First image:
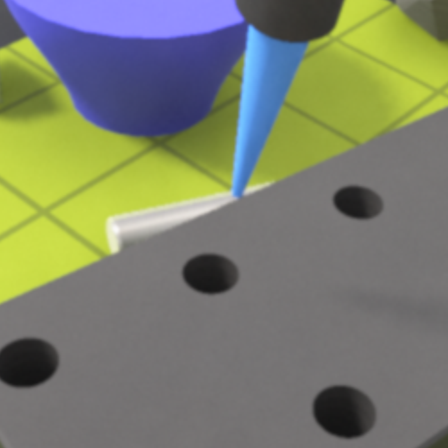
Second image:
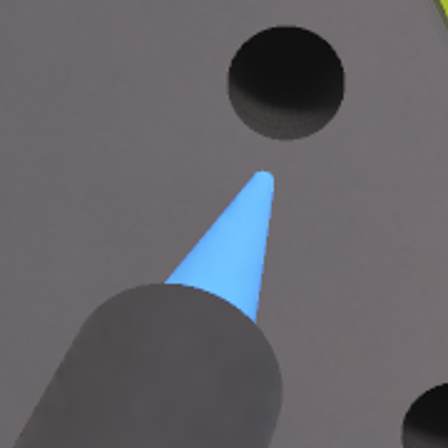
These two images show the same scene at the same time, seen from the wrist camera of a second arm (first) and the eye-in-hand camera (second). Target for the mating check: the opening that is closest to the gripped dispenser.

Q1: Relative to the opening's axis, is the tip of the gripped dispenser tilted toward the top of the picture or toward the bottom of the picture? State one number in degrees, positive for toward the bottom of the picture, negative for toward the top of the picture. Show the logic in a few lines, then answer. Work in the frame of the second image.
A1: Tip at [263, 181]
30 mm back along its center line: [197, 330]
If it were straight, that would be at [259, 300]
The difference has a component of 33.5 px toward the bottom of the picture
At about 13.34 px/mm, that's 33.5 / 13.34 = 2.5 mm
Its rear end leans asin(2.5 / 30) = 5° that way, so its tip points toward the top of the picture
So: -5
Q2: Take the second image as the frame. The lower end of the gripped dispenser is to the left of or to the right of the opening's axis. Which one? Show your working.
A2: Tip at [263, 181], opening at [286, 83]
Gap along the axis ≈ 21.5 mm
Pushed straight in, it lands at [265, 118]
Its miss has a component of 20.2 px to the left
Scale that way ≈ 10.59 px/mm
Offset = 20.2 / 10.59 = 1.9 mm
So: Left
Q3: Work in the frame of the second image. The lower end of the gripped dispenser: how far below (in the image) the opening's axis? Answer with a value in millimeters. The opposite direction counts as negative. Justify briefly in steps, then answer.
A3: Tip at [263, 181], opening at [286, 83]
Gap along the axis ≈ 21.5 mm
Pushed straight in, it lands at [265, 118]
Its miss has a component of 35.1 px toward the bottom of the picture
Scale that way ≈ 10.26 px/mm
Offset = 35.1 / 10.26 = 3.4 mm
So: 3.4
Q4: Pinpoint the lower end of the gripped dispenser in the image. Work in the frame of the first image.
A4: [237, 193]
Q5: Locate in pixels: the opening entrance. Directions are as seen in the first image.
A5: [210, 273]
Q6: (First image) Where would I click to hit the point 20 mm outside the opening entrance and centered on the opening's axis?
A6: [215, 194]
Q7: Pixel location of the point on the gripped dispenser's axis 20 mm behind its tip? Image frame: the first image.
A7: [259, 107]
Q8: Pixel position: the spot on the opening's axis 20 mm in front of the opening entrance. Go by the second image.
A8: [286, 138]
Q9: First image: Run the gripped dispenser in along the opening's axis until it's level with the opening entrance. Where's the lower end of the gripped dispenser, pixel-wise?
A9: [229, 279]
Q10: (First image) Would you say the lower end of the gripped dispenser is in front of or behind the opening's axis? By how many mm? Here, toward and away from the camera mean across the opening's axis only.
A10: 1.1 mm in front
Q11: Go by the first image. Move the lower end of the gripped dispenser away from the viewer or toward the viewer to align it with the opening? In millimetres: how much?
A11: 1.1 mm away
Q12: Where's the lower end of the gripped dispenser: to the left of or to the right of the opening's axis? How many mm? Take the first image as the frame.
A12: 3.8 mm right
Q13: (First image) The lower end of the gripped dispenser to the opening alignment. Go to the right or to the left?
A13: Left
